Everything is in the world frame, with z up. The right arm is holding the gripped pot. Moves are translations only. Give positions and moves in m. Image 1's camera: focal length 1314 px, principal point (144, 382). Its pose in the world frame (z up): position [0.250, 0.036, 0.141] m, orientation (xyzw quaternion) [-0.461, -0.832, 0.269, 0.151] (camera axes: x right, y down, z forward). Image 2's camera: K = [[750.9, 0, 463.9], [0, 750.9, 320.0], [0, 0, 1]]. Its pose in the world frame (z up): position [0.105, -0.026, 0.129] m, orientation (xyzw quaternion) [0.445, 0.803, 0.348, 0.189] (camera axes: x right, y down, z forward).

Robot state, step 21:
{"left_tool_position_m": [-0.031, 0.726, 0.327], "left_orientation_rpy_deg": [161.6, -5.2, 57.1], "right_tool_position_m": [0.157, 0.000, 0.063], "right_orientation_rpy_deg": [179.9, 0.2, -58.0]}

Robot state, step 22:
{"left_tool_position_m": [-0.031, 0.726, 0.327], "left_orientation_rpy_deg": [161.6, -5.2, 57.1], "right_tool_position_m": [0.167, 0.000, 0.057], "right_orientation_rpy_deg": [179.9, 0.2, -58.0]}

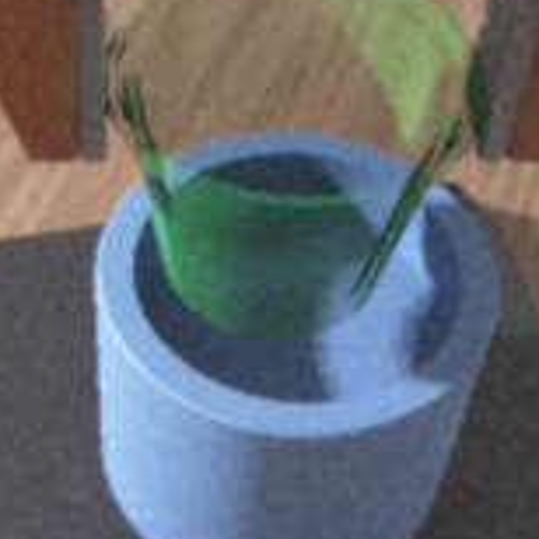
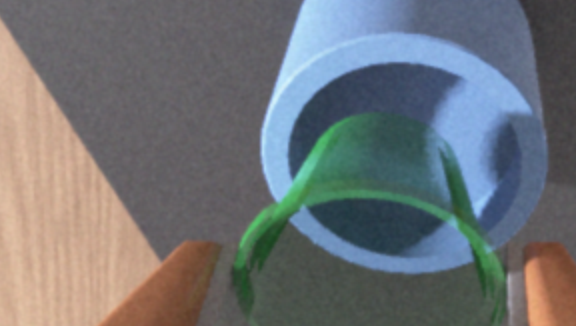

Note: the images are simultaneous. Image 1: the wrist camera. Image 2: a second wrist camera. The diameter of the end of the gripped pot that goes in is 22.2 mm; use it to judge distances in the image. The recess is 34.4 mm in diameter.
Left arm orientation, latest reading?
[161.6, -5.2, 57.1]
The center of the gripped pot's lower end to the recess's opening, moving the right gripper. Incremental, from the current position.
[-0.001, 0.002, -0.002]
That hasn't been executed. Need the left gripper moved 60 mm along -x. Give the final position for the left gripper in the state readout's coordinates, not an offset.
[-0.091, 0.726, 0.327]
